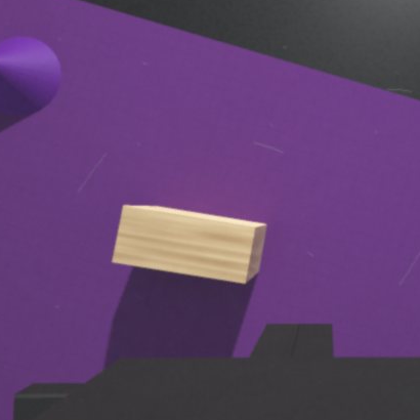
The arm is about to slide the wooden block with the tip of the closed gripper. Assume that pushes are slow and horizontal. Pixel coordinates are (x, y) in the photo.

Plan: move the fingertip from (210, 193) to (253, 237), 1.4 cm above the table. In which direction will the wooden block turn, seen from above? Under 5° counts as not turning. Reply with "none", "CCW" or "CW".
CW
